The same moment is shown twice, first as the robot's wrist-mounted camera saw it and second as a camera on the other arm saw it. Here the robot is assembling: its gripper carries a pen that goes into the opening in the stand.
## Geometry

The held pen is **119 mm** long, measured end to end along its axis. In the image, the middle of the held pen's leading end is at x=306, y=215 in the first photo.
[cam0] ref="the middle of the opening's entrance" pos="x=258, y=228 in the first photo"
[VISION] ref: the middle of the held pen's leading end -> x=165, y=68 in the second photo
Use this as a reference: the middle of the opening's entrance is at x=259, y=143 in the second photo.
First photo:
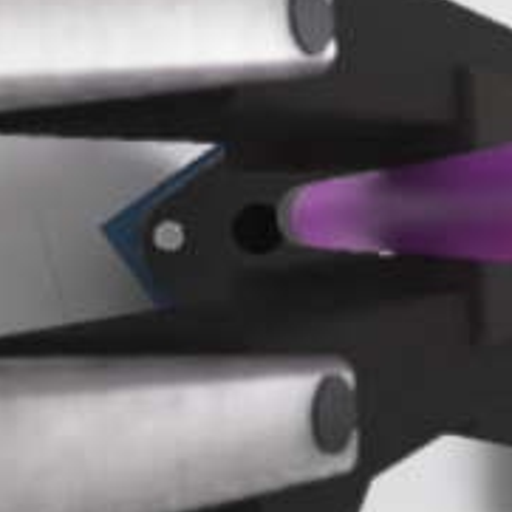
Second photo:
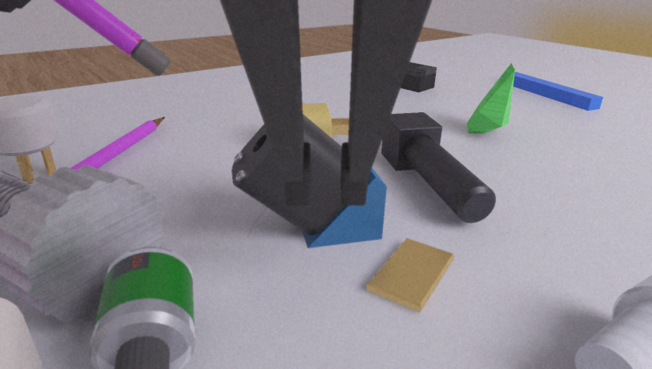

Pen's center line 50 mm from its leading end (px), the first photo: x=402, y=209
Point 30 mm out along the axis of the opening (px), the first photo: x=288, y=228
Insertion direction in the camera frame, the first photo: [-0.27, 0.05, 0.96]
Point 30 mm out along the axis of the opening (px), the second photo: x=197, y=96
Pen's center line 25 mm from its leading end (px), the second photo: x=100, y=19
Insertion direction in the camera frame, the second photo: [0.71, 0.53, 0.47]
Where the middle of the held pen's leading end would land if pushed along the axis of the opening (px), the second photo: x=260, y=140
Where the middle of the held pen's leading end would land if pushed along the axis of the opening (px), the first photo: x=257, y=218

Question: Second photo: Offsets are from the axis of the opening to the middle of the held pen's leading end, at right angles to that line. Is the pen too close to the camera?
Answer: No.

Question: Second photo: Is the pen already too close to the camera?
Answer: No
